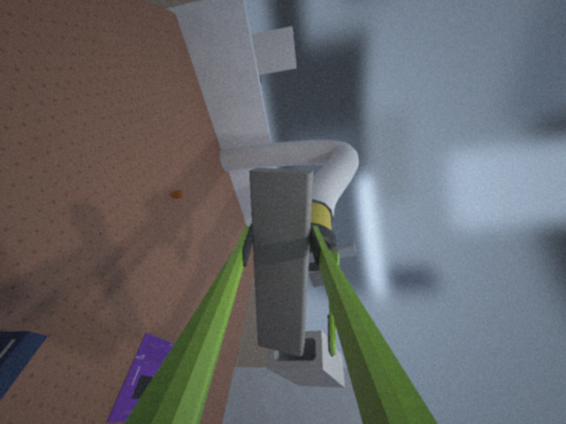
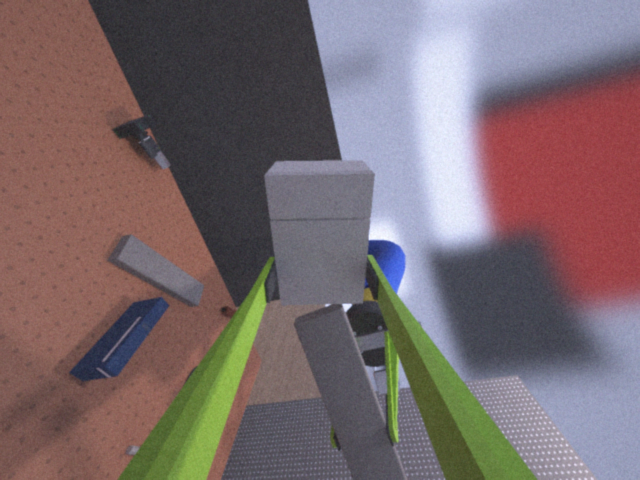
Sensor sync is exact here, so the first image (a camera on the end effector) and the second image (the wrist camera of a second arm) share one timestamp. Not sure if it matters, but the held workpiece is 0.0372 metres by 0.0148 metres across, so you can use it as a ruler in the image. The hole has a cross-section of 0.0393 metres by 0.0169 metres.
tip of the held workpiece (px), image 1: [281, 342]
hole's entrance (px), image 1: [294, 349]
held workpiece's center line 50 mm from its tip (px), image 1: [281, 293]
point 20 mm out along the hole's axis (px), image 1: [285, 342]
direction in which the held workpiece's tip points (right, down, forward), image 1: [-0.01, 0.95, 0.32]
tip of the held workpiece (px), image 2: [318, 312]
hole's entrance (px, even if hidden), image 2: [321, 289]
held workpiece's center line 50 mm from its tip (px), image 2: [341, 374]
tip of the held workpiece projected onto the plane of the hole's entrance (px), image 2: [317, 288]
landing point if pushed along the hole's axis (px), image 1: [291, 350]
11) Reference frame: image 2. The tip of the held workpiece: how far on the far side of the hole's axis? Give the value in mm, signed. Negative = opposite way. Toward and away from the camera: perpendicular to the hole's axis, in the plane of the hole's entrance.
+1.1
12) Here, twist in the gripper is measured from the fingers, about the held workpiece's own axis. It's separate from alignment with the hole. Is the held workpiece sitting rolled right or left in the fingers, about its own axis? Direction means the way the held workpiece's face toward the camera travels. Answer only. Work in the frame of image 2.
right
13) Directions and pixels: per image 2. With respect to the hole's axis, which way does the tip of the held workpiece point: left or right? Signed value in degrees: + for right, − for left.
-19
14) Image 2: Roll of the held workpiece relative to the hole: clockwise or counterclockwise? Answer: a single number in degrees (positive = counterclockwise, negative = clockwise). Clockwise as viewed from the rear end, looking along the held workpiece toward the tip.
-5
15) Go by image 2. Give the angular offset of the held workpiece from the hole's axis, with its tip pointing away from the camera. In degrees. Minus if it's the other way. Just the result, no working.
+25
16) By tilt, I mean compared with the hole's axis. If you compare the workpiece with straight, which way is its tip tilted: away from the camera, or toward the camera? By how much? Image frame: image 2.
Away from the camera, 25 degrees
